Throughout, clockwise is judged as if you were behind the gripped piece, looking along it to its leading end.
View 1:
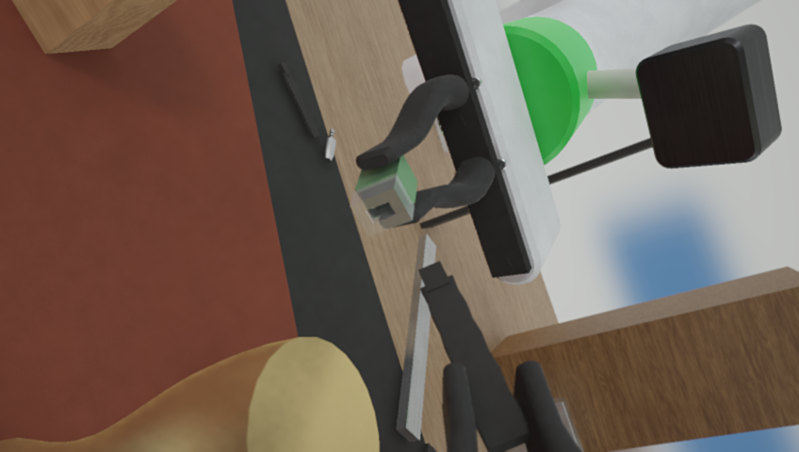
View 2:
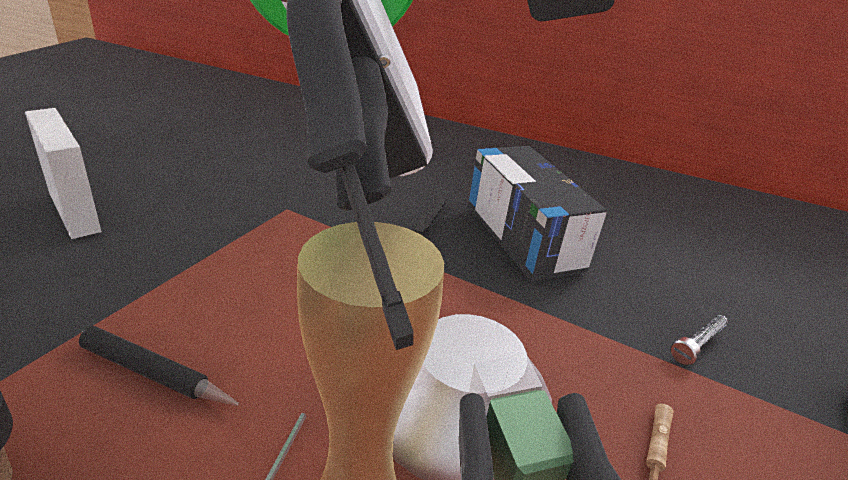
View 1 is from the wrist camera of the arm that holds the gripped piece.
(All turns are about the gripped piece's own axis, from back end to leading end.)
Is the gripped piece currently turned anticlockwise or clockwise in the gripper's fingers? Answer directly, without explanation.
anticlockwise
